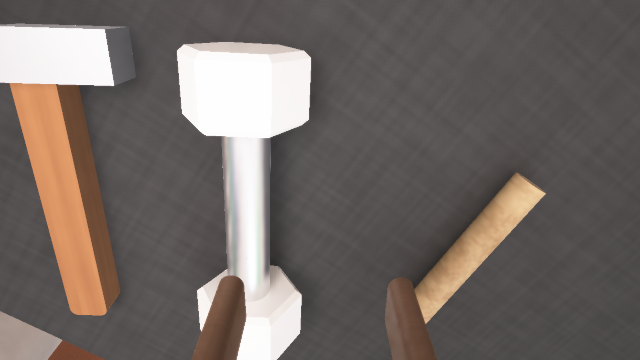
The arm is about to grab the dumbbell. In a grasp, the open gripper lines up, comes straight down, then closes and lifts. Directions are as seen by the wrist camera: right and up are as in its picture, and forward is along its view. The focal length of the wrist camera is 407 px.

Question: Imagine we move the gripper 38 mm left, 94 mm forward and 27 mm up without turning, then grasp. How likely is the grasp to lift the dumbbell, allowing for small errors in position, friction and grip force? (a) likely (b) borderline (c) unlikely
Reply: b
